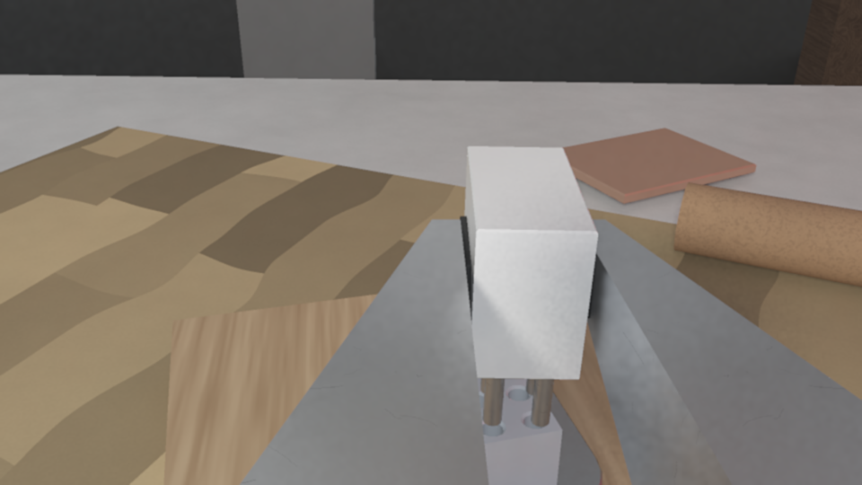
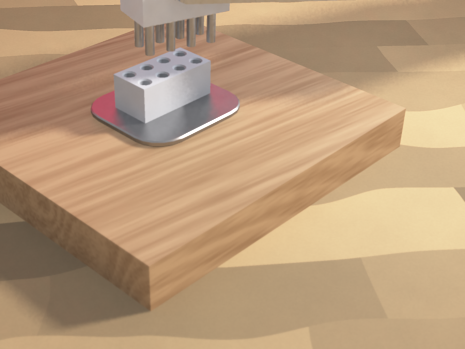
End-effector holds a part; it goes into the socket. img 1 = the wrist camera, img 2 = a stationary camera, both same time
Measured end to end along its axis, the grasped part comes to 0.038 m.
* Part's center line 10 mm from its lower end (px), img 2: [175, 16]
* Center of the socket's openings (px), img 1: [491, 383]
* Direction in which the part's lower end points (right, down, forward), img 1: [-0.02, 0.88, 0.47]
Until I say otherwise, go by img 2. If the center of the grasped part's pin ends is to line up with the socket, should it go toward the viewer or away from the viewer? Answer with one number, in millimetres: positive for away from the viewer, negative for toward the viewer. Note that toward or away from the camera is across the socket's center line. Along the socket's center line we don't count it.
-5
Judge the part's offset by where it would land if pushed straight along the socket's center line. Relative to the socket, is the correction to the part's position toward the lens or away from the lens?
Toward the lens
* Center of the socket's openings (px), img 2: [163, 67]
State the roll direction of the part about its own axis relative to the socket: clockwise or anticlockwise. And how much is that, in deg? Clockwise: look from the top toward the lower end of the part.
15° clockwise
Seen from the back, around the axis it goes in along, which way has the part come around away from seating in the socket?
Clockwise
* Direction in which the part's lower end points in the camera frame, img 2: [-0.04, 0.84, 0.54]
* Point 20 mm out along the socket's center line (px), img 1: [496, 293]
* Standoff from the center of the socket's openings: 7 mm
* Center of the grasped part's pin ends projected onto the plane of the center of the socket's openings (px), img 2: [175, 60]
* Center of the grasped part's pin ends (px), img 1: [510, 375]
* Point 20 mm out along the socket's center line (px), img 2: [161, 13]
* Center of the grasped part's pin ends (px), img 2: [175, 43]
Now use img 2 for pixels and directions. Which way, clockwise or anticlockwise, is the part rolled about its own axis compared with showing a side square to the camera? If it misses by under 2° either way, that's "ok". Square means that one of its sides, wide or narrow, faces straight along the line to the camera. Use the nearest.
Anticlockwise
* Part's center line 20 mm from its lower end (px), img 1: [517, 280]
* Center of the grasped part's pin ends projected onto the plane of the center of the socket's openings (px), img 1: [508, 404]
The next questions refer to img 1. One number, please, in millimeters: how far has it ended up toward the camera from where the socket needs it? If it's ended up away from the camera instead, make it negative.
+6 mm
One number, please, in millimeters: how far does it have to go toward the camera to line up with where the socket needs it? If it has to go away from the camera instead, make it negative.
-6 mm
